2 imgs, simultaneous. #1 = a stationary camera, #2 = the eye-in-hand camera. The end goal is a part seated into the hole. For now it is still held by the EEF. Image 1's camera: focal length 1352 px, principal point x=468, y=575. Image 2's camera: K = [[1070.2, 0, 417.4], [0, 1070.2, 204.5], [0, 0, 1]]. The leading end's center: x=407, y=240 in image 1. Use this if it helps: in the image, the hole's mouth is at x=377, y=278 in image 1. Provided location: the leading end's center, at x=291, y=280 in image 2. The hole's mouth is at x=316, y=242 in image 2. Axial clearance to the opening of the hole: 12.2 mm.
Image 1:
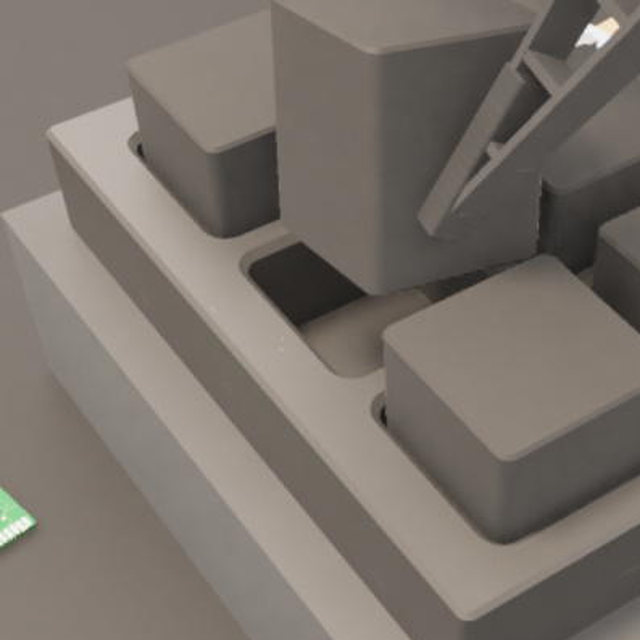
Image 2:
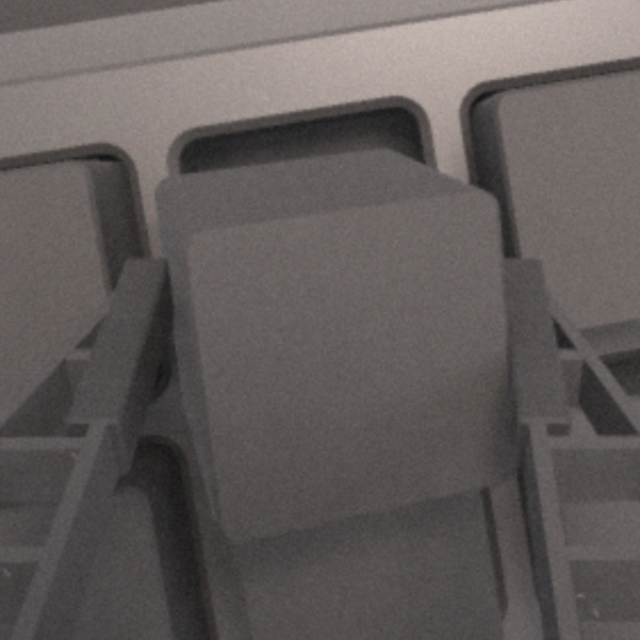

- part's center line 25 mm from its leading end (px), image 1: x=408, y=133
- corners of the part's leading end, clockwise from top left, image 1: x=281, y=225, x=435, y=190, x=536, y=256, x=373, y=298
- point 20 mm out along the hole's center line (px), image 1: x=374, y=210
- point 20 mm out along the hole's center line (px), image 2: x=312, y=250
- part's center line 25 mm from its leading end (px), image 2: x=320, y=316
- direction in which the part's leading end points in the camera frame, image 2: [-0.30, -0.17, 0.94]
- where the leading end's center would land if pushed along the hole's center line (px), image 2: x=295, y=274
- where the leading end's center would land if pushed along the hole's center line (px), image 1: x=407, y=281
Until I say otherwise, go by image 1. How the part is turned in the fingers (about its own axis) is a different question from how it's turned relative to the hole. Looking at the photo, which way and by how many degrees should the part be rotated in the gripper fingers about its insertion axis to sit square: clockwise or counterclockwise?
clockwise, 5°
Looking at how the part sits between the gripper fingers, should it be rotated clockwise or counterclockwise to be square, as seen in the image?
Clockwise
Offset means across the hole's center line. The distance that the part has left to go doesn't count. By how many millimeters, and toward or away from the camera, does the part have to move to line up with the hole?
1.3 mm away from the camera.
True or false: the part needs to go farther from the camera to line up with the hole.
True
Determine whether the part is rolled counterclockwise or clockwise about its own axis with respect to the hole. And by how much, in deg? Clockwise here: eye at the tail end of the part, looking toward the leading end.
clockwise, 3 degrees
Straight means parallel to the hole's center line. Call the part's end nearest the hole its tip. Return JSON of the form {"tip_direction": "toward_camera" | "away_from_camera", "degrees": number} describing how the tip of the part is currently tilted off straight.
{"tip_direction": "toward_camera", "degrees": 16}
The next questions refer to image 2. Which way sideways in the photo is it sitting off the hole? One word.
left
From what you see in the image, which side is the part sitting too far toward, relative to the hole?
The left
